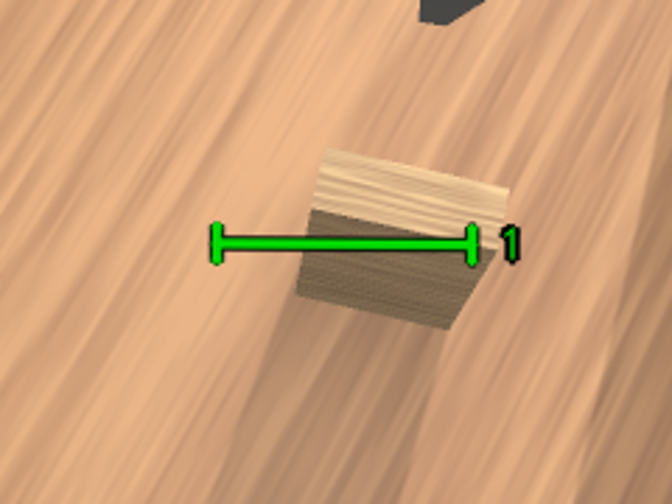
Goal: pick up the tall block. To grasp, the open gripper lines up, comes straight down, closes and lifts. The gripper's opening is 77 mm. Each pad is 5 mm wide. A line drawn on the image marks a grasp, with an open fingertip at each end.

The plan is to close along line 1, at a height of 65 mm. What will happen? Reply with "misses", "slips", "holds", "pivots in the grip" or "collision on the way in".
collision on the way in
